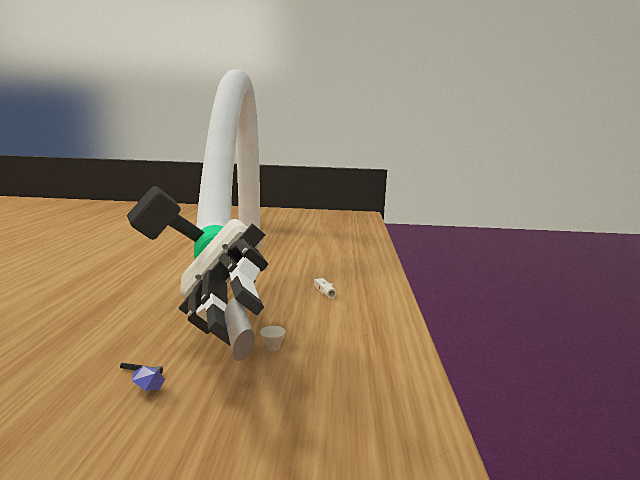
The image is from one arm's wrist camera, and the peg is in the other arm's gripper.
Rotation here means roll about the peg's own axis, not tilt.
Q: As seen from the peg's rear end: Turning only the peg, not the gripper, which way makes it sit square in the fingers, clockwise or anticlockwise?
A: Anticlockwise
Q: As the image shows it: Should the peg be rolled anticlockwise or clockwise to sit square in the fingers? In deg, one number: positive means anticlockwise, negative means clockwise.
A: -19
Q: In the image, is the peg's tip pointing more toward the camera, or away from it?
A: Toward
